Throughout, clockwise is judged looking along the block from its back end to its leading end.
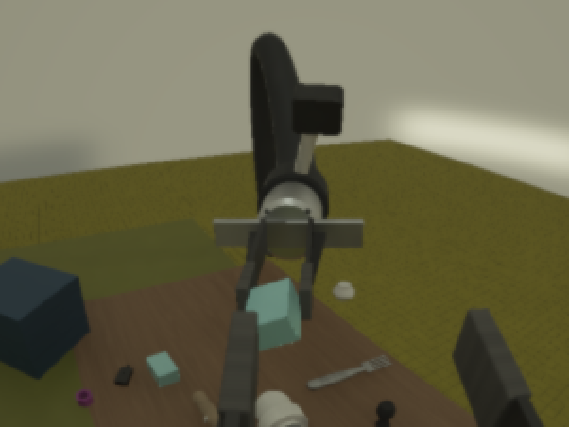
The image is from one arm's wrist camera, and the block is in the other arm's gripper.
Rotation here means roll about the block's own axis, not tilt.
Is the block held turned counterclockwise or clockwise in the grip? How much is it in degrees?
clockwise, 20 deg
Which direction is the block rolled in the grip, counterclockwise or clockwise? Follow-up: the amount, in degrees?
clockwise, 20 deg
